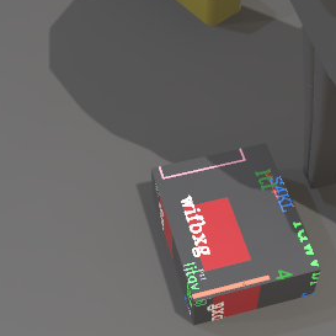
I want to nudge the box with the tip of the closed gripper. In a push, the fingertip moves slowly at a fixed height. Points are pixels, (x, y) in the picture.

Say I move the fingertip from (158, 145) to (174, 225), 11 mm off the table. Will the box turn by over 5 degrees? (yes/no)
yes

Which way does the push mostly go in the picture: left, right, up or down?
down
